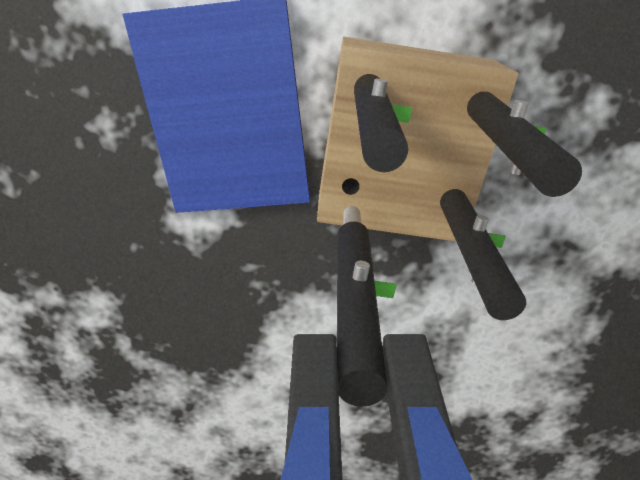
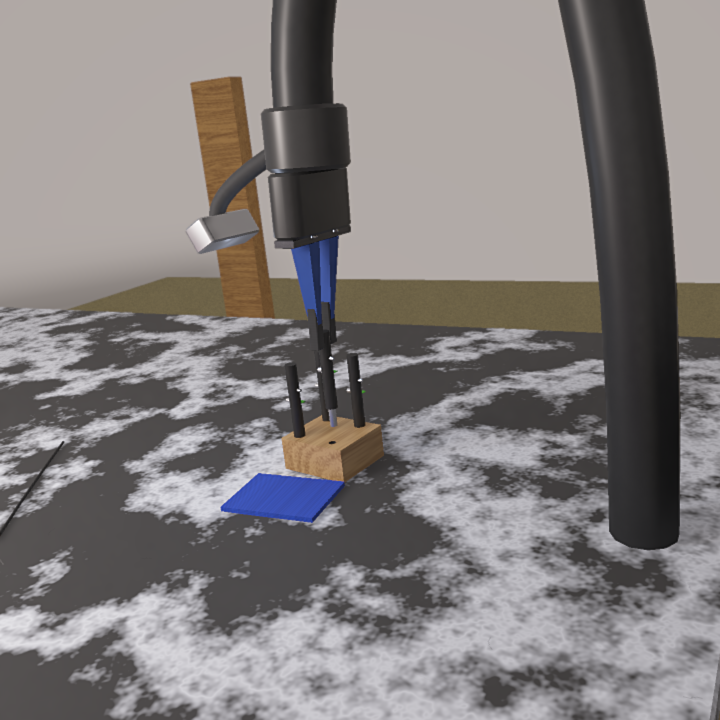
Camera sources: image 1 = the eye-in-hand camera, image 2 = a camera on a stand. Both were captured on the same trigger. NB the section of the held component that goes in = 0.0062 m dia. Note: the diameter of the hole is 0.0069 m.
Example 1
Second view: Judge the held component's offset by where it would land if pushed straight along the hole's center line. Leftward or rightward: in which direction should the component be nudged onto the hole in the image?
Leftward
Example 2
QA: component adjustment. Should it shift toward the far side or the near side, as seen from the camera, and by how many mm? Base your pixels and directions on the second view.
Far side, 2 mm
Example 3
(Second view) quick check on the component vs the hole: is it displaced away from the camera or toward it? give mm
toward the camera, 2 mm
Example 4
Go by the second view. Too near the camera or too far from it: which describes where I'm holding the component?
Too near the camera.
